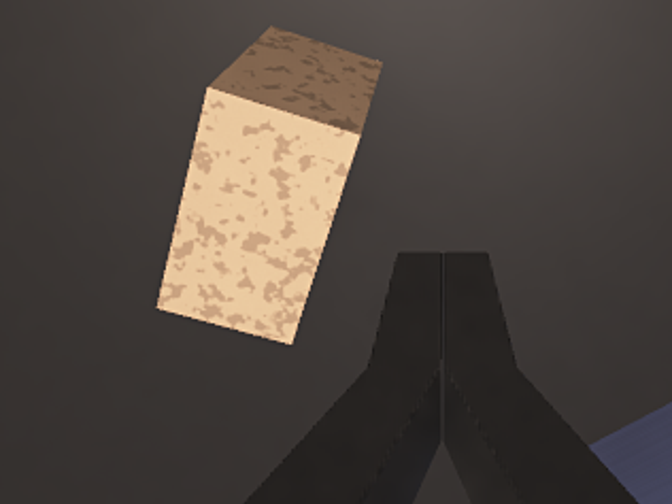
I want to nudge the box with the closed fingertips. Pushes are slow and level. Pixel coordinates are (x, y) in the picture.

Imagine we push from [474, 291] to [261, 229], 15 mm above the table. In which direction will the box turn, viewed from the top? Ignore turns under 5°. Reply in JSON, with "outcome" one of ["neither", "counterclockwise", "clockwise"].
{"outcome": "clockwise"}

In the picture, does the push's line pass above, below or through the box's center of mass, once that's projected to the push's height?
Below it

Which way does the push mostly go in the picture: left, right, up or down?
left
